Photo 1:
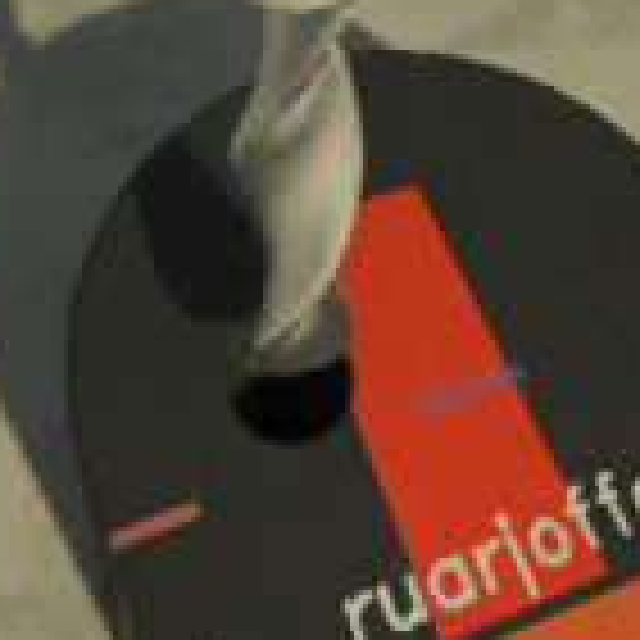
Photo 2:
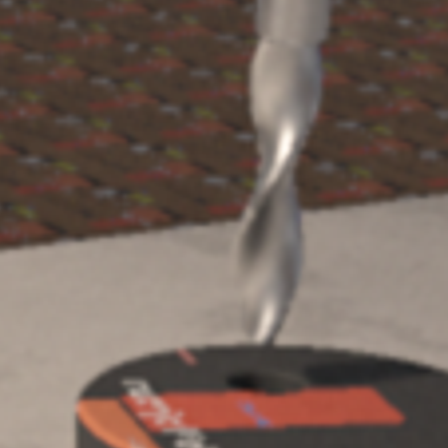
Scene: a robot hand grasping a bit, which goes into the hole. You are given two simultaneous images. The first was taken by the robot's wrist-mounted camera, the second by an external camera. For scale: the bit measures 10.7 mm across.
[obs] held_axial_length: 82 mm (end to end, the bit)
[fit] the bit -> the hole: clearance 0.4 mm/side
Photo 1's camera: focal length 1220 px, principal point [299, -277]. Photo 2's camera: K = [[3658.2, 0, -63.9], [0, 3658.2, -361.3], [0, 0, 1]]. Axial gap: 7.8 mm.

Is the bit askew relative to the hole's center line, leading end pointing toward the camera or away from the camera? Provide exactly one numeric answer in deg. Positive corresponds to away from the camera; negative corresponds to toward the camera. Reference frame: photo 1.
-2.9
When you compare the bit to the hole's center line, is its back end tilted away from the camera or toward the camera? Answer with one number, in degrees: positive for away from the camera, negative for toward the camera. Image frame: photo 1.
2.9
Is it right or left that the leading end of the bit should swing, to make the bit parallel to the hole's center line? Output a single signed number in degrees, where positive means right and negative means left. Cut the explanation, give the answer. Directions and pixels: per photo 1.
0.4
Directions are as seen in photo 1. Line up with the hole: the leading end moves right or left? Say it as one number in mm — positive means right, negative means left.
-0.4
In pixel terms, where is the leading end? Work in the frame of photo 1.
[293, 347]
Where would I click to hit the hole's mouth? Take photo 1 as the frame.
[289, 375]
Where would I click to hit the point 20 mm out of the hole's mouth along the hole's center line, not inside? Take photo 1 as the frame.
[288, 250]
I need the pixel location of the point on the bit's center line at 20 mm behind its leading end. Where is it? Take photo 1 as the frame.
[294, 199]
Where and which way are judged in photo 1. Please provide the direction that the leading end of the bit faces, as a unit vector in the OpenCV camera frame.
[-0.01, 0.86, 0.51]
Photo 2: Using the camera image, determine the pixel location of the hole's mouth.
[267, 382]
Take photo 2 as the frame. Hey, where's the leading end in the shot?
[259, 332]
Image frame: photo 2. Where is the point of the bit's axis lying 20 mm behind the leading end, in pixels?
[273, 202]
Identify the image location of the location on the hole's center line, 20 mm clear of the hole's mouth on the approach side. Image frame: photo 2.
[273, 252]
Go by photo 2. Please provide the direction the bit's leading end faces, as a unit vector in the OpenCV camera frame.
[-0.09, 0.99, 0.12]
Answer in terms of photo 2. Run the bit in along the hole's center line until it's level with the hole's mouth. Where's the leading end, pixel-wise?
[256, 382]
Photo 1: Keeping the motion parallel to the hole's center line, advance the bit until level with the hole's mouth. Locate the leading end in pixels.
[293, 392]
